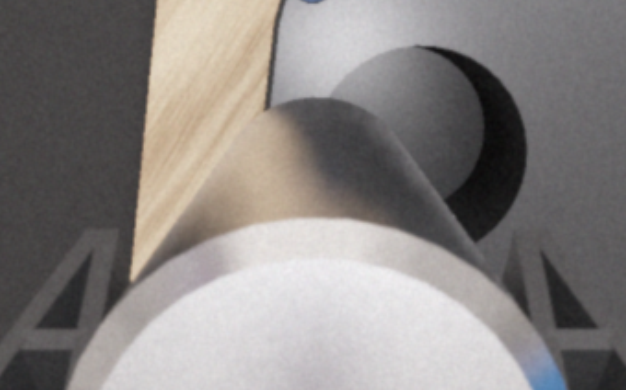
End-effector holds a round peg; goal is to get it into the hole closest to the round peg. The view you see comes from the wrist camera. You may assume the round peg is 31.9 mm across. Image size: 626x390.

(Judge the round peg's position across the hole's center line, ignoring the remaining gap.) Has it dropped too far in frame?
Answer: Yes

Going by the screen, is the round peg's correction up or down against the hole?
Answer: The correction is up on the screen.

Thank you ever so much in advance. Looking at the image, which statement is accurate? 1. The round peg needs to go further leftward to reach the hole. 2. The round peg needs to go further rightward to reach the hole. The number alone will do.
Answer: 2

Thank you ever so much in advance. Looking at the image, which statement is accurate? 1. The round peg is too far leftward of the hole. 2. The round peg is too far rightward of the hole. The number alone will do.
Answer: 1
